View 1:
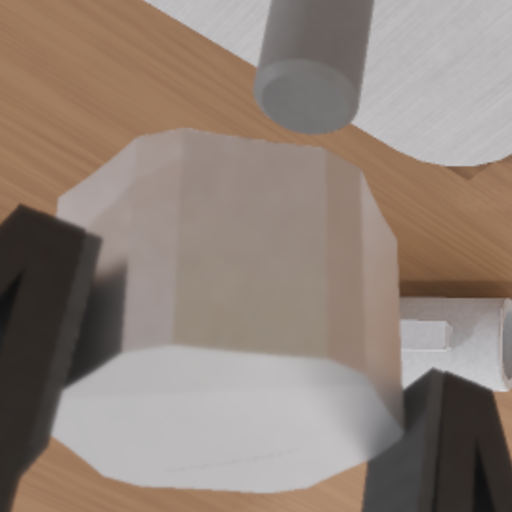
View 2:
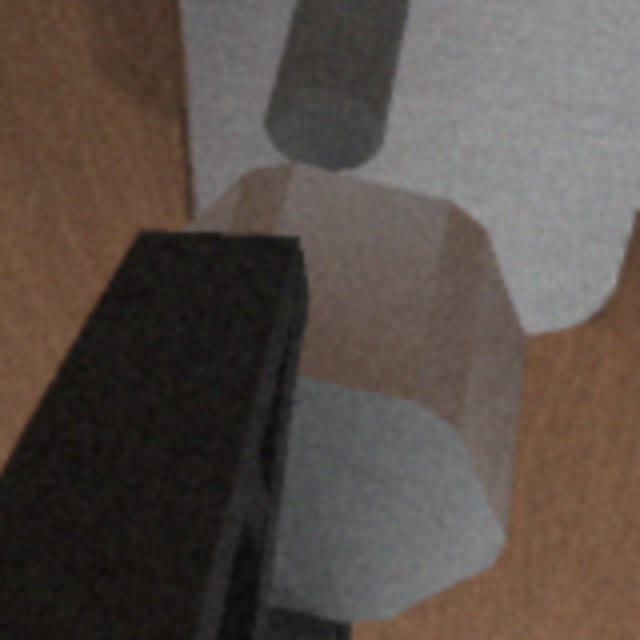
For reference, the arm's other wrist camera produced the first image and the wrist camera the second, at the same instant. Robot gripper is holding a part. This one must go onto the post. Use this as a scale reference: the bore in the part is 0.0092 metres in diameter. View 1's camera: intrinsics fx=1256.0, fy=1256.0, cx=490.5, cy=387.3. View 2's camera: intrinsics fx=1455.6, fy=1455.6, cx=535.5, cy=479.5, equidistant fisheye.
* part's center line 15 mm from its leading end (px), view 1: (226, 399)
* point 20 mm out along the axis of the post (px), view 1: (270, 303)

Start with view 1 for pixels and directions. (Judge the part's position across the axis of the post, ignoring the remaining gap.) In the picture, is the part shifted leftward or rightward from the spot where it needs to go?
It's shifted leftward.

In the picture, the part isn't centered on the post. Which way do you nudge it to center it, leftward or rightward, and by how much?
Rightward, 3.9 mm
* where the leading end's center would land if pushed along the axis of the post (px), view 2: (365, 169)
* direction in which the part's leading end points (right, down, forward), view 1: [-0.07, -0.90, 0.44]
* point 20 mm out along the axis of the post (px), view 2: (273, 364)

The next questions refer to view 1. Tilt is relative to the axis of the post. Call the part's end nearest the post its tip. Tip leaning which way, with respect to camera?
Toward the camera.

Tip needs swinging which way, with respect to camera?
Away from the camera.

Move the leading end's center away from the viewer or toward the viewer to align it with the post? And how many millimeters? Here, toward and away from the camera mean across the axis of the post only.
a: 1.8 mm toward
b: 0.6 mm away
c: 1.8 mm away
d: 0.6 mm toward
a

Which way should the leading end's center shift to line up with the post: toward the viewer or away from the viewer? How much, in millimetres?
toward, 1.8 mm
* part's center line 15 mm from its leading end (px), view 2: (301, 475)

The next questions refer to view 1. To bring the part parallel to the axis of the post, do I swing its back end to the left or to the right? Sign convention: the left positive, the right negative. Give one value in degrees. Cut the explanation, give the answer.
8

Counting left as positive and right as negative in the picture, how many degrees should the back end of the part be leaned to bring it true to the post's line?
8°
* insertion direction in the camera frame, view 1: [0.05, -0.86, 0.51]
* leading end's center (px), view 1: (231, 228)
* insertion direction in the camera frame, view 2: [0.07, -0.86, 0.50]
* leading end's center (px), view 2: (339, 305)
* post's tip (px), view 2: (322, 138)
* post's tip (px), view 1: (305, 104)
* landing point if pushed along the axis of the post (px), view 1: (255, 108)

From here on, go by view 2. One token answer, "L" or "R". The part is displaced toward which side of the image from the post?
R

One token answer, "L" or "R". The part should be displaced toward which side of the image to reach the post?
L
